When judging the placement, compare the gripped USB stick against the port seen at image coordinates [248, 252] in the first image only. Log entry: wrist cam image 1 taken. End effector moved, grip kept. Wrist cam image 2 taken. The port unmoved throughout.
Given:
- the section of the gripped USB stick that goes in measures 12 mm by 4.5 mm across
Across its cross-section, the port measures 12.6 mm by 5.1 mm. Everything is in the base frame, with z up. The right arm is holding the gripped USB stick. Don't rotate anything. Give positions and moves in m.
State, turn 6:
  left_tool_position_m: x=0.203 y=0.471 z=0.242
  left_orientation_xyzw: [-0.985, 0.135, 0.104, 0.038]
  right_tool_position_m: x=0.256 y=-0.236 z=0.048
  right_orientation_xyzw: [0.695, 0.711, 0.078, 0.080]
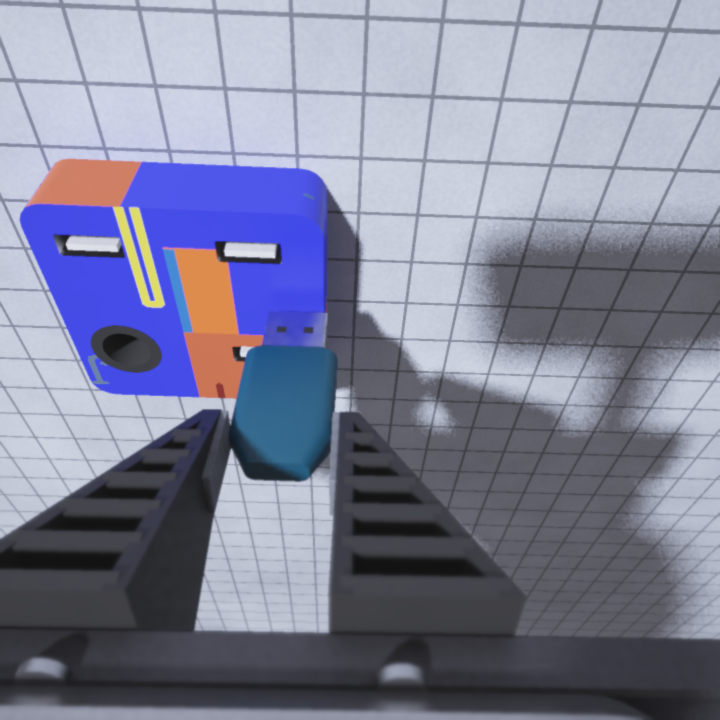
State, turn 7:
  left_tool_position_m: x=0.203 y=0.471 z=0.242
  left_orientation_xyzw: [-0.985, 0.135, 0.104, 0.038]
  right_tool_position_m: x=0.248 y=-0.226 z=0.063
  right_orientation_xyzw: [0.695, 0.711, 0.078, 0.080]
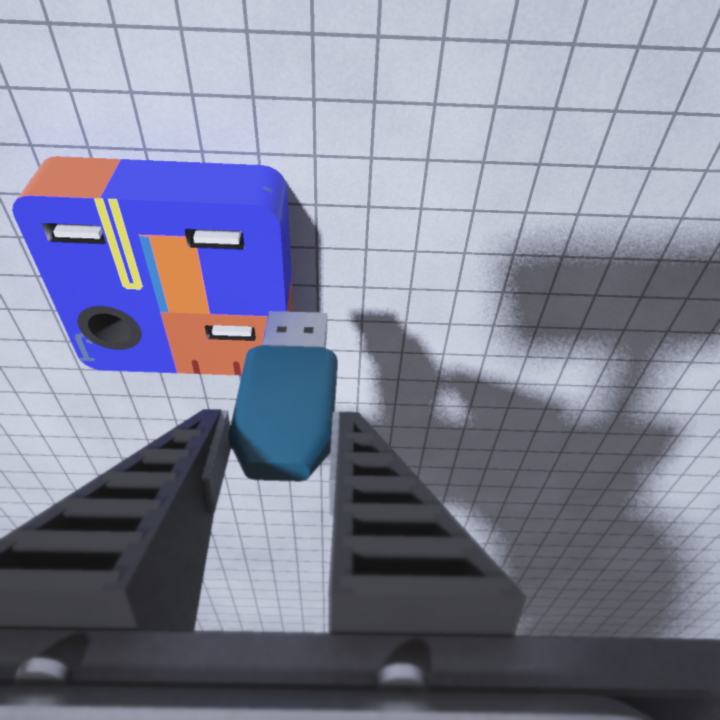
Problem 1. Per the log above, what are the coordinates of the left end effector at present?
x=0.203 y=0.471 z=0.242
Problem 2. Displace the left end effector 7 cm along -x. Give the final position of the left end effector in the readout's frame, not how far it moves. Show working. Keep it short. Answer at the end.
Now at x=0.203 y=0.471 z=0.242
Move by x=-0.070 y=0.000 z=0.000
x: 0.203 - 0.070 = 0.133
y: 0.471 + 0.000 = 0.471
z: 0.242 + 0.000 = 0.242
Final answer: x=0.133 y=0.471 z=0.242
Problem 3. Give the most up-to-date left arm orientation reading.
[-0.985, 0.135, 0.104, 0.038]
